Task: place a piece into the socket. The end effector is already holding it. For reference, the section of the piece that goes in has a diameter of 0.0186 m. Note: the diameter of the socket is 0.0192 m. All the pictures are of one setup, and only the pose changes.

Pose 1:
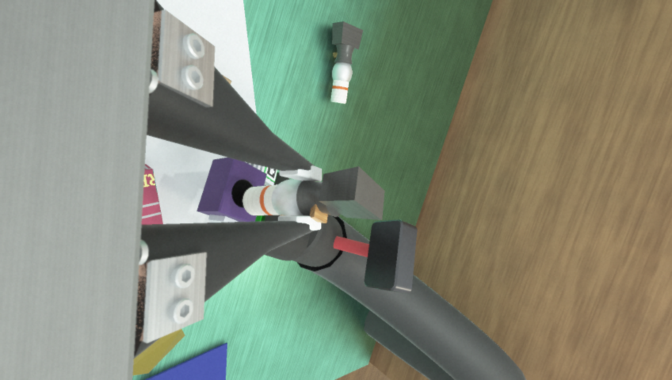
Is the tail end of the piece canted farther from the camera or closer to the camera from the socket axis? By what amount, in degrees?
Farther, 4 degrees

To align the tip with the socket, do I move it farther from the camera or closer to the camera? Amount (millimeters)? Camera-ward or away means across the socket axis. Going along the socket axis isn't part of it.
Farther, 2.9 mm

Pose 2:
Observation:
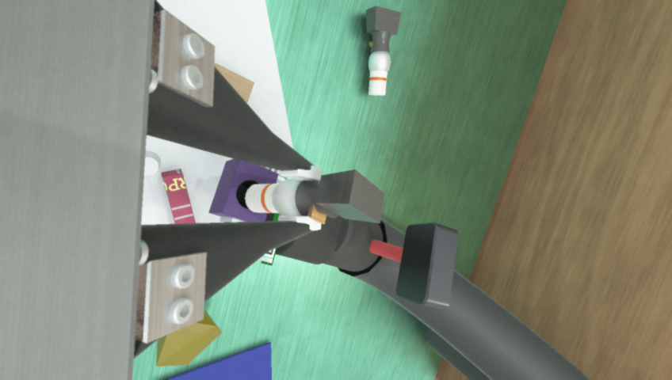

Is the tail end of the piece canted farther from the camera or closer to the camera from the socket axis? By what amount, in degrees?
Farther, 15 degrees

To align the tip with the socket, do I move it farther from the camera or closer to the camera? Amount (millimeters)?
Closer, 1.7 mm

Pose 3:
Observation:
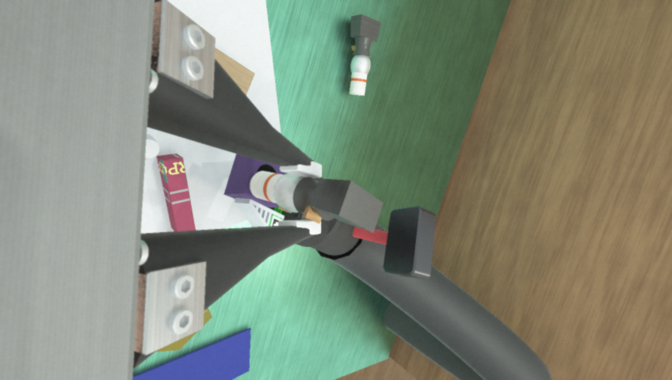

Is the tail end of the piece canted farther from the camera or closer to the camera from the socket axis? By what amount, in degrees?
Closer, 3 degrees

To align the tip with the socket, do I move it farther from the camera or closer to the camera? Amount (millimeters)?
Farther, 13.1 mm

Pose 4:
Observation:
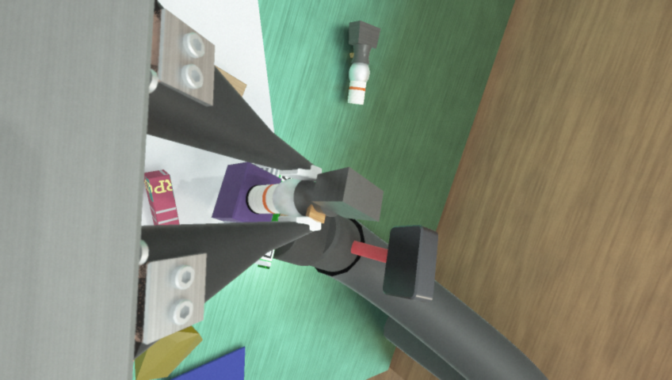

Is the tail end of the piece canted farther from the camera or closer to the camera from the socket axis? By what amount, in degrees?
0 degrees

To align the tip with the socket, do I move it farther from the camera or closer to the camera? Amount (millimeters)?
0.0 mm

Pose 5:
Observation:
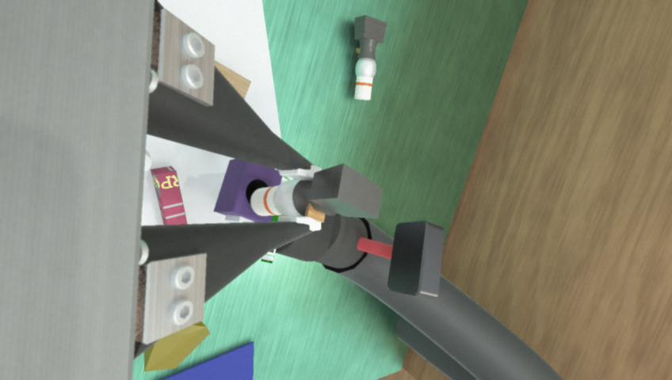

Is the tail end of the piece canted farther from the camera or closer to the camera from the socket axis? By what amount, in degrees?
0 degrees

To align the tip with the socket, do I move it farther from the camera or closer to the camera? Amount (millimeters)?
Closer, 0.9 mm

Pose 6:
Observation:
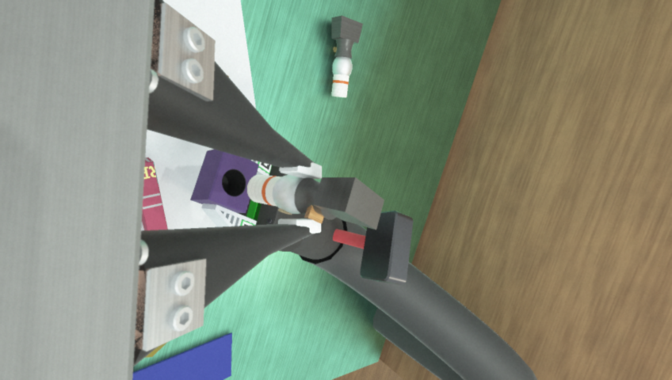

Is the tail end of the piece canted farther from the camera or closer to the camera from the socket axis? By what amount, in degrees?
Farther, 1 degree

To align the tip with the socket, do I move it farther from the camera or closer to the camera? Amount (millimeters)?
Closer, 1.8 mm
